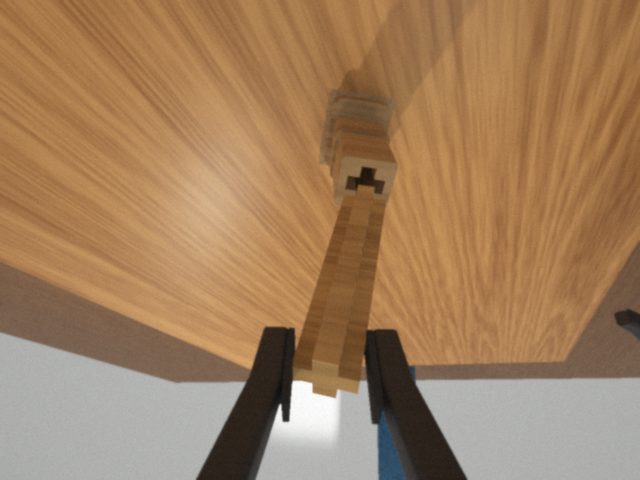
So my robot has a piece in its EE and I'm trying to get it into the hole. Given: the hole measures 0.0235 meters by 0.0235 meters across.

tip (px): (364, 203)
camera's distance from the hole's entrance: 22.0 cm
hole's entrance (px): (365, 185)

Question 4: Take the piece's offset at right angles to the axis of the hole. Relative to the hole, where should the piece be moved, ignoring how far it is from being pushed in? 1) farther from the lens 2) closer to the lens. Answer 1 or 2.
1

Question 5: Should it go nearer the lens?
No
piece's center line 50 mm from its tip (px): (350, 267)
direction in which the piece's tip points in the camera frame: [0.22, -0.64, 0.74]

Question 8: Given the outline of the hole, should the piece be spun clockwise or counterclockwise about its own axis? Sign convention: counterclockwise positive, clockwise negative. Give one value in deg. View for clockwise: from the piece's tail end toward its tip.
-7

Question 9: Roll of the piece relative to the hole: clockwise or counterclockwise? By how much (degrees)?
counterclockwise, 7°

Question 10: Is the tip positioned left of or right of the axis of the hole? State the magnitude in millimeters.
left, 2.6 mm

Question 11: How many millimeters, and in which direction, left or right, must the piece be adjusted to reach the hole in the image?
2.6 mm, right
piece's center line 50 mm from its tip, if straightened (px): (375, 260)
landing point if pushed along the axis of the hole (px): (360, 182)

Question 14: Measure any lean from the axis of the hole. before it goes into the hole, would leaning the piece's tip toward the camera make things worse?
yes

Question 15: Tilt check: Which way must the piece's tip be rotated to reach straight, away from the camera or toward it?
The tip must be rotated 3° away from the camera.
